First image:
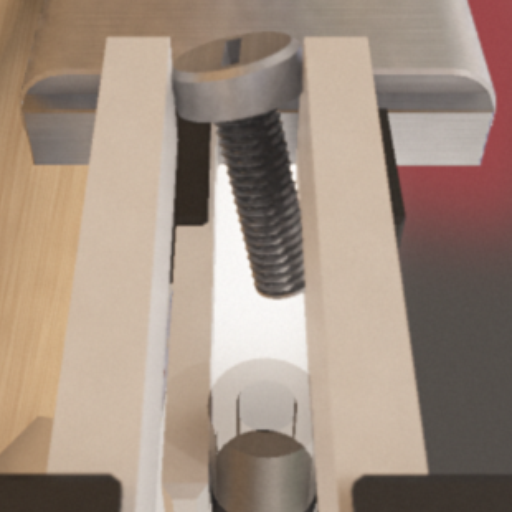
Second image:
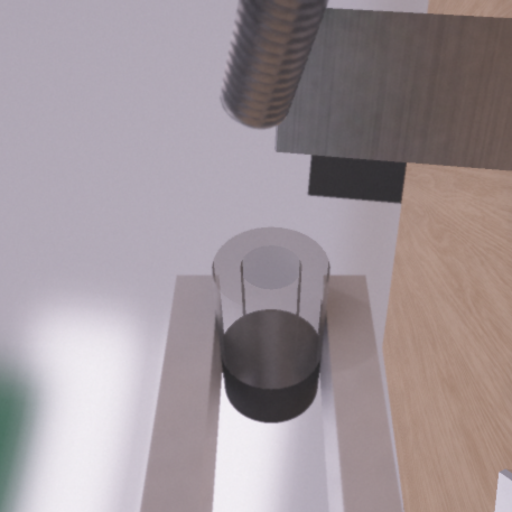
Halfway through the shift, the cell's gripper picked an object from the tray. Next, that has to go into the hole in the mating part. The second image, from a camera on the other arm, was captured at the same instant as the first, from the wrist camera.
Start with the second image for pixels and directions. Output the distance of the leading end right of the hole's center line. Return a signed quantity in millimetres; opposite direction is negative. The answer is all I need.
-1.8
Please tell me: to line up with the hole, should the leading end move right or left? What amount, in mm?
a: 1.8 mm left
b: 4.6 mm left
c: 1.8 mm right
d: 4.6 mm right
c
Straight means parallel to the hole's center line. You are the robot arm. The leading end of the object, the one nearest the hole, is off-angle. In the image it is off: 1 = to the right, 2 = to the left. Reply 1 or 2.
2
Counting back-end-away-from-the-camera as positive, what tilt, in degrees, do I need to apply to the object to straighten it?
18 degrees
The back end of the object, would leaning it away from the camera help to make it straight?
Yes
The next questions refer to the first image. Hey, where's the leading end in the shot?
(285, 284)
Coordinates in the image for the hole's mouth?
(266, 405)
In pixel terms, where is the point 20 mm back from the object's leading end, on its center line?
(251, 137)
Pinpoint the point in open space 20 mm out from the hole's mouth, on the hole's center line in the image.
(269, 313)
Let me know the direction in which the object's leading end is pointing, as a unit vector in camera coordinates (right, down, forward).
[0.22, 0.90, 0.37]
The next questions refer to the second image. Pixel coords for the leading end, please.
(254, 101)
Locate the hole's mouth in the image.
(271, 266)
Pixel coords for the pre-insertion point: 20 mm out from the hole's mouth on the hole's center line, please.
(271, 145)
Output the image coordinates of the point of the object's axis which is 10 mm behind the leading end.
(274, 29)
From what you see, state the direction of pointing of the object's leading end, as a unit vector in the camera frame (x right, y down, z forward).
[-0.21, 0.34, 0.92]
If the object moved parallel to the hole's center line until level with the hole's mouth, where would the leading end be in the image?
(258, 266)
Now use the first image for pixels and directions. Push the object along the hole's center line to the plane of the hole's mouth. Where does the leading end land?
(279, 405)
